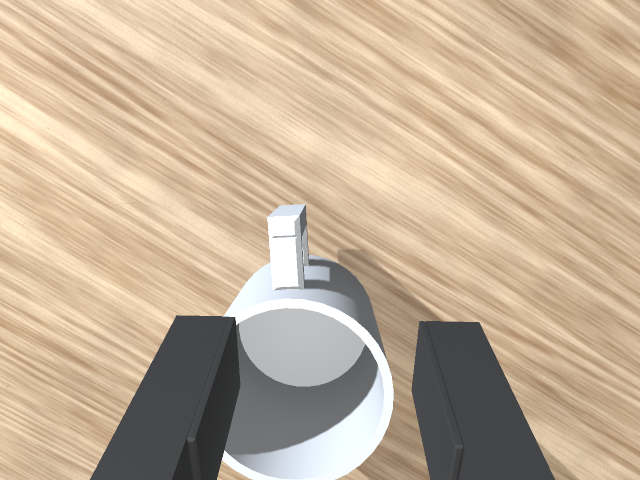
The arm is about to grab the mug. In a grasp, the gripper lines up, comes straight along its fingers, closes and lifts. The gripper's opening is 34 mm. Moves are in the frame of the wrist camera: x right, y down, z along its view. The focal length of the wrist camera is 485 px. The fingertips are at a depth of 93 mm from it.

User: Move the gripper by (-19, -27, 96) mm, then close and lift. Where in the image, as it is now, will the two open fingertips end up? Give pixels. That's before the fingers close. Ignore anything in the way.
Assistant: (231, 225) and (319, 227)

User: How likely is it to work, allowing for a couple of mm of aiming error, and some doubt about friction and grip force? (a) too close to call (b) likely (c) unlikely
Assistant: b

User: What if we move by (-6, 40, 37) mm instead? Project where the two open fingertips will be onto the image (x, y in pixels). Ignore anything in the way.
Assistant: (240, 469) and (367, 472)

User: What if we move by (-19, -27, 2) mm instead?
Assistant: (141, 210) and (314, 213)
